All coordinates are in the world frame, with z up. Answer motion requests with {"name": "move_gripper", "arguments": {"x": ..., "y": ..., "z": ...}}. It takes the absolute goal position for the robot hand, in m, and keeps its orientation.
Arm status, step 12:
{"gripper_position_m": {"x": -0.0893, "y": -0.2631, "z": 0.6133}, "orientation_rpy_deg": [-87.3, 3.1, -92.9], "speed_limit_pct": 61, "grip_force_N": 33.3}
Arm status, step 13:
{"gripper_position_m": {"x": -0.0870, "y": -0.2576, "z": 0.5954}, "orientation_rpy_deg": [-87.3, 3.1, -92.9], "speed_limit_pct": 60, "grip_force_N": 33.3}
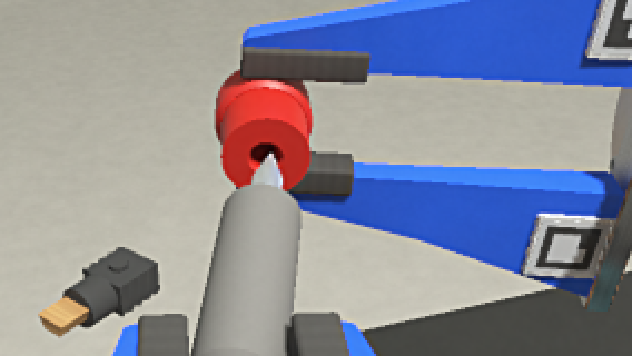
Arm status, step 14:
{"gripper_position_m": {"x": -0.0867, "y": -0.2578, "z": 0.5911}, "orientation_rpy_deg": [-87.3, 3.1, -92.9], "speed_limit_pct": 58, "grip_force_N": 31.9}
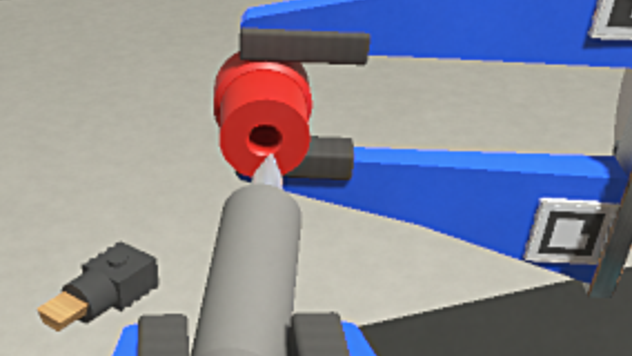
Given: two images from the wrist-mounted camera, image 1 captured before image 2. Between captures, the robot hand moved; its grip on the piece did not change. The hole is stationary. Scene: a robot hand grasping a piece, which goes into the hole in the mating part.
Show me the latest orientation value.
[-87.3, 3.1, -92.9]
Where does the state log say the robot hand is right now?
{"x": -0.0867, "y": -0.2578, "z": 0.5911}
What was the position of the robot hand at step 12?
{"x": -0.0893, "y": -0.2631, "z": 0.6133}
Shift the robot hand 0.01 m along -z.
{"name": "move_gripper", "arguments": {"x": -0.0867, "y": -0.2578, "z": 0.5811}}
